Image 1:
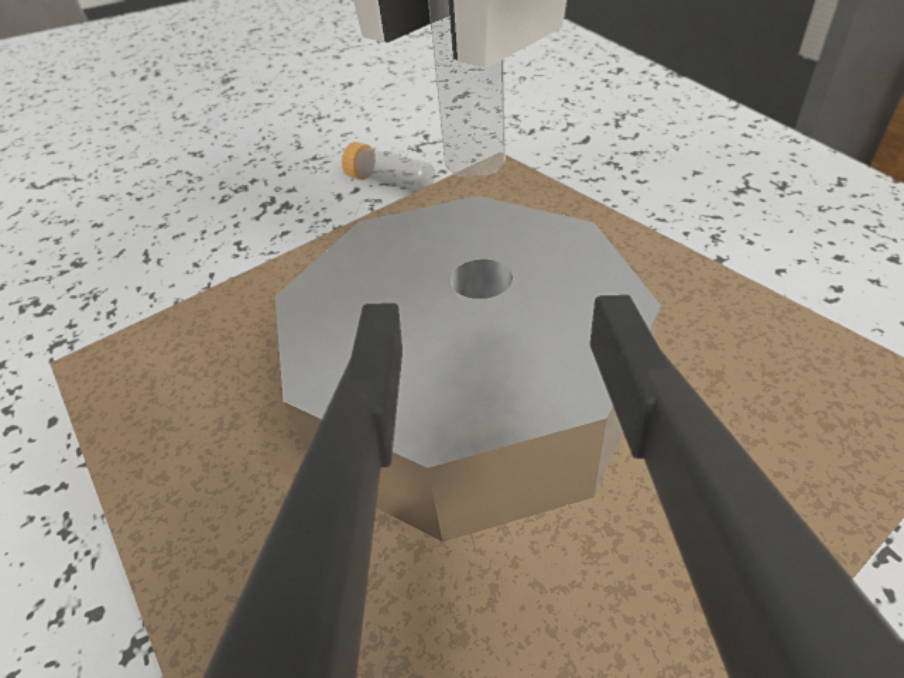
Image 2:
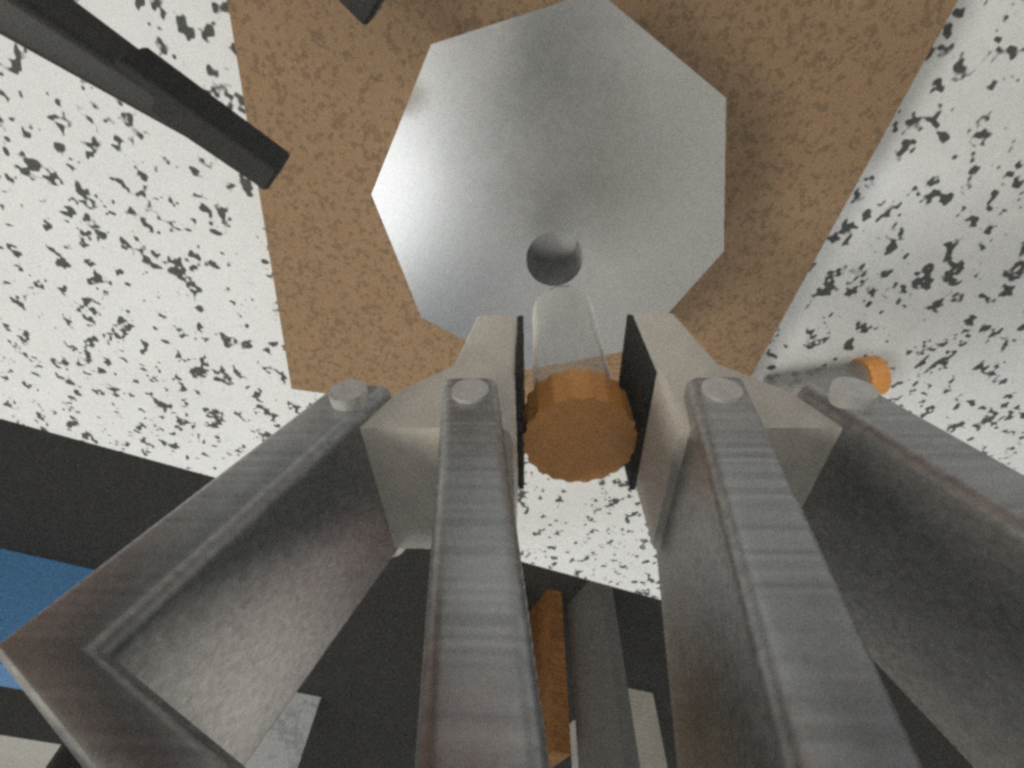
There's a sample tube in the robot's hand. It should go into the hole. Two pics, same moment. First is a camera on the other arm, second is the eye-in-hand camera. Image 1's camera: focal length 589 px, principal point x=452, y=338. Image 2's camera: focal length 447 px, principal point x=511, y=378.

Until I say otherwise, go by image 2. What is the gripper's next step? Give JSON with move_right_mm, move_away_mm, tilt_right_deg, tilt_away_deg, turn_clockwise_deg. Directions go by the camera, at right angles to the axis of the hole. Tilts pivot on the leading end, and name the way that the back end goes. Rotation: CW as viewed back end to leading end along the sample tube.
{"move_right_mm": -0.3, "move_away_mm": -1.0, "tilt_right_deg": 0, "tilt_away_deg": 0, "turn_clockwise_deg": 0}
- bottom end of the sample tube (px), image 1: x=475, y=163
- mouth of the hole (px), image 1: x=481, y=278
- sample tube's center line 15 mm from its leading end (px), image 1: x=471, y=102
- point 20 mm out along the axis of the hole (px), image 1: x=477, y=217
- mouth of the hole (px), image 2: x=554, y=259
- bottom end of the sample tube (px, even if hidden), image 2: x=562, y=311
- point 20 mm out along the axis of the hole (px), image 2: x=557, y=284
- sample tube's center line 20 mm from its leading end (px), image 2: x=568, y=354
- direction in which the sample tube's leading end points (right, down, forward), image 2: [0.04, -0.57, 0.82]
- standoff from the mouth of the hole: 0.0347 m
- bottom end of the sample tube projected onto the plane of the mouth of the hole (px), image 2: x=555, y=262
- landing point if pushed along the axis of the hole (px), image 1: x=482, y=276
